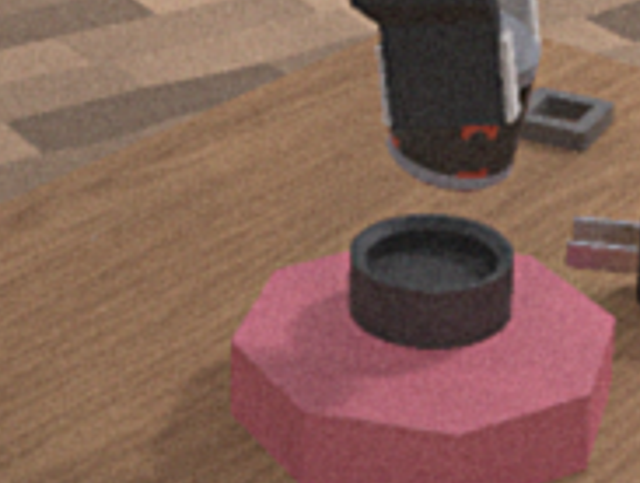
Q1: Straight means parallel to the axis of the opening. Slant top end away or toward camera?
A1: away
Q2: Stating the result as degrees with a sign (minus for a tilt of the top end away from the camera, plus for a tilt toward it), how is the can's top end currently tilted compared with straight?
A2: +7°
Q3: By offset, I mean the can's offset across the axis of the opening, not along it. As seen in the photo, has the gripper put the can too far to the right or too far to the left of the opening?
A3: It has put it too far to the right.
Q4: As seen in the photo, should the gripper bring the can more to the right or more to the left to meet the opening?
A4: It should bring it more to the left.
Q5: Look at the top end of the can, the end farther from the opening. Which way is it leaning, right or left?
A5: Right
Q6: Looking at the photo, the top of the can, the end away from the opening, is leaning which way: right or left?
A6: right
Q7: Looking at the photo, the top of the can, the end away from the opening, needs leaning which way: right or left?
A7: left
